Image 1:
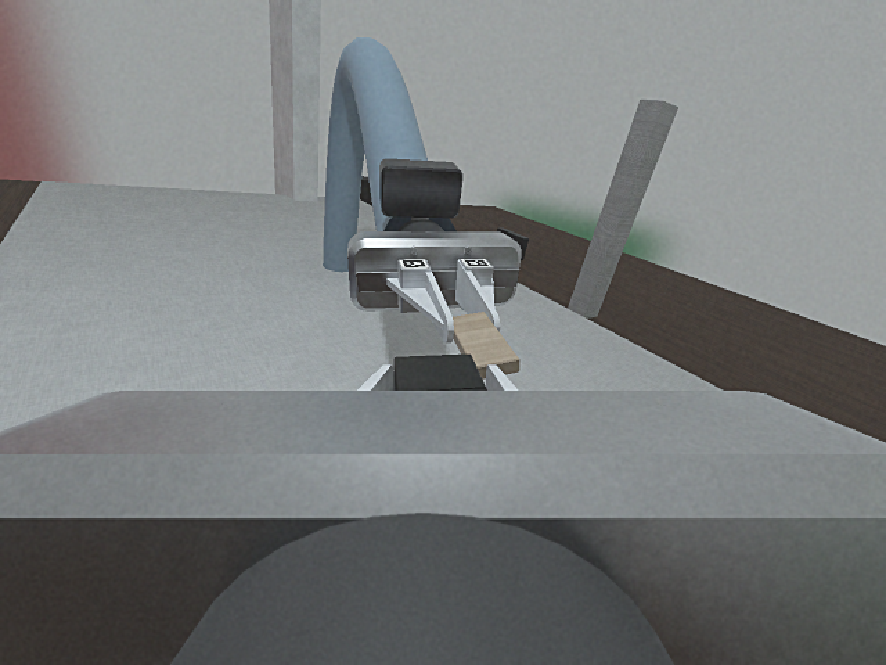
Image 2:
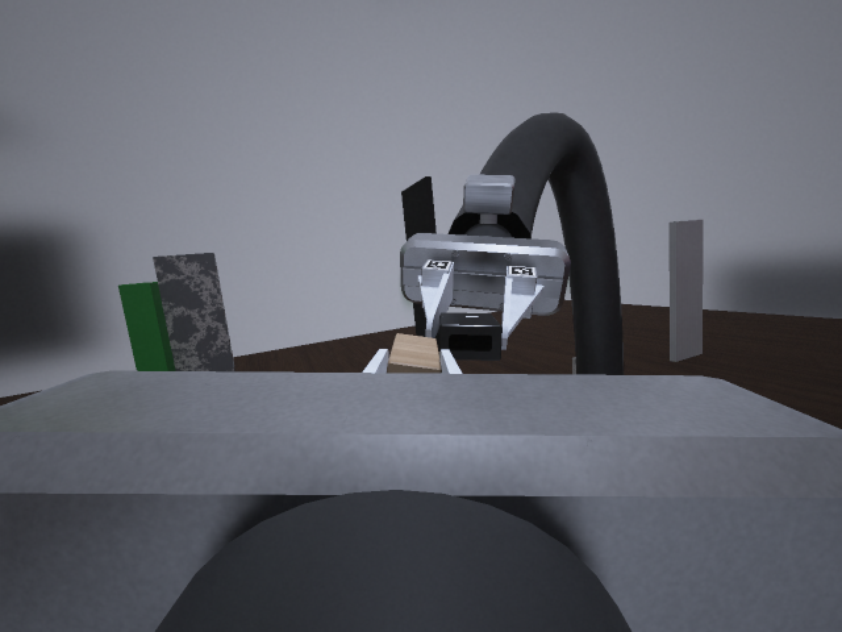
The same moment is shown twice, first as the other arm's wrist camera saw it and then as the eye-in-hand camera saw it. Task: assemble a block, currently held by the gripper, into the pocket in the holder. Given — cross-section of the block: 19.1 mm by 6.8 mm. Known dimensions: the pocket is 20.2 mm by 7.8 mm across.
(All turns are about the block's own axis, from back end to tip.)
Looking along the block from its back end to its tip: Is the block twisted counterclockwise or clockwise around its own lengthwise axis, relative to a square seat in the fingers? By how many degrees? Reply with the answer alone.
Clockwise, 7°

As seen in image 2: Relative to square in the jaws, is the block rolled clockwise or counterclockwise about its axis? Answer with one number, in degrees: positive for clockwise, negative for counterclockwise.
+7

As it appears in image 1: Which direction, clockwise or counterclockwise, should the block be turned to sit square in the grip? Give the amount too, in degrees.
Clockwise, 7°
